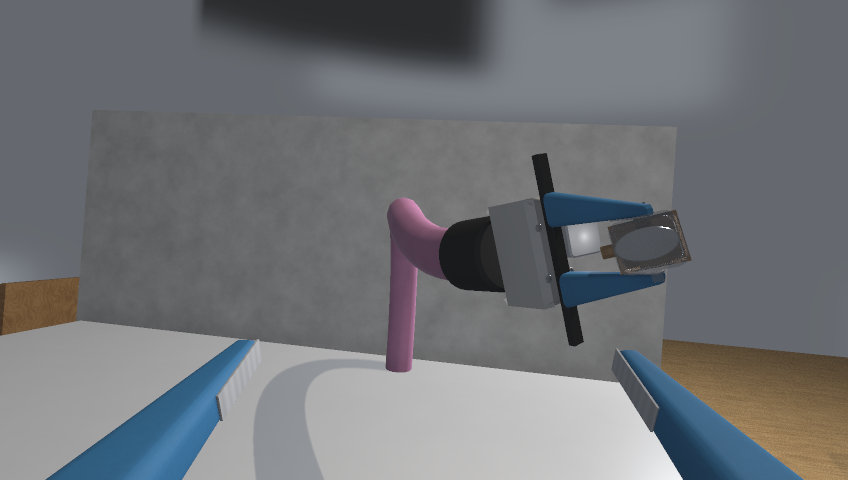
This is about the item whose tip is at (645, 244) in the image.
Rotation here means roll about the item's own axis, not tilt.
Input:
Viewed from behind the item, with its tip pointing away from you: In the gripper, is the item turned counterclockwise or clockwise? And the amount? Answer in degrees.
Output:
clockwise, 6°
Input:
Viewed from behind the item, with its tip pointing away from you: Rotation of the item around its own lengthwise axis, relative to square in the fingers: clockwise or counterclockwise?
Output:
clockwise
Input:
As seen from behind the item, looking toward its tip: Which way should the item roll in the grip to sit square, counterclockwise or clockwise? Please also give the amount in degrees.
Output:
counterclockwise, 6°
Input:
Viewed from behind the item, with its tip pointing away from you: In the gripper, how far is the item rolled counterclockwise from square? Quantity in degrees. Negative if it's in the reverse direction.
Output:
-6
